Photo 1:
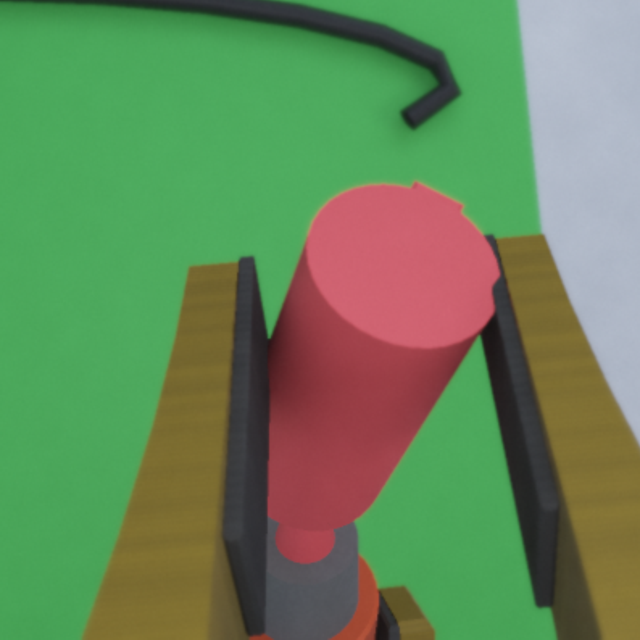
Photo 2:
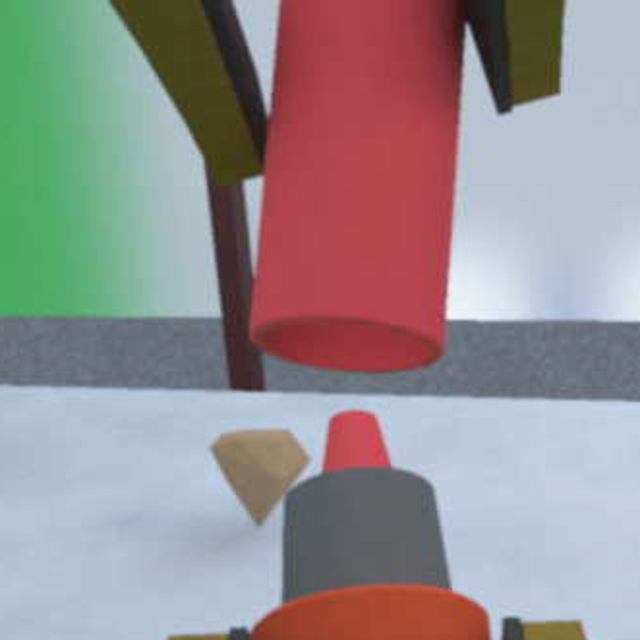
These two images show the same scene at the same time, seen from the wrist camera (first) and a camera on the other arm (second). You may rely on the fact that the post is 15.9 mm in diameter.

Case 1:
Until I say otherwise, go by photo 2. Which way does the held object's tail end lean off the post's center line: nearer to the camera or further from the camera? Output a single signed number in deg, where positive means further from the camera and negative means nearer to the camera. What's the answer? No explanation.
-15
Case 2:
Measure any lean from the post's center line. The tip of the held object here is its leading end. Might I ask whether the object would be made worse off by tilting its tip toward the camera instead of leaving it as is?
No
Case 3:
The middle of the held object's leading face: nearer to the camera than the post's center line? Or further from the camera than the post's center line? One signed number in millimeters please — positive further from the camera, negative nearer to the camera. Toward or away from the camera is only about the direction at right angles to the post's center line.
-0.2
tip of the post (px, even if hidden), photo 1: (307, 497)
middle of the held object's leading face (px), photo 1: (309, 456)
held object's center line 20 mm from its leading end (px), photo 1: (350, 374)
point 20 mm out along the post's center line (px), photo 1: (313, 387)
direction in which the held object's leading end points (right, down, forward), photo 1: [-0.27, 0.64, 0.72]
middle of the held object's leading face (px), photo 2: (346, 348)
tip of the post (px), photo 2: (353, 421)
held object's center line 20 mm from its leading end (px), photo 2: (361, 157)
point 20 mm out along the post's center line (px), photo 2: (339, 249)
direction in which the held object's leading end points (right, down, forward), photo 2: [-0.07, 0.99, -0.14]
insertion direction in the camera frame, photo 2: [0.09, 0.92, -0.39]
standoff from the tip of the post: 8.1 mm
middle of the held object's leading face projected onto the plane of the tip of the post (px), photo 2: (352, 420)
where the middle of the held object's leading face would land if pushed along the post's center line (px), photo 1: (307, 498)
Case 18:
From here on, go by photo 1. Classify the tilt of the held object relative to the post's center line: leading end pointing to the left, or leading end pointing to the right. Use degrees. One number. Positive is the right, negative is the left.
-11
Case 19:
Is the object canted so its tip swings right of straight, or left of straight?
Left
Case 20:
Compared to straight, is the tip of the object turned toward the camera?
No
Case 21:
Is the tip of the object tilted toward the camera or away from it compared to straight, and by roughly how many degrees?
Away from the camera, 13°
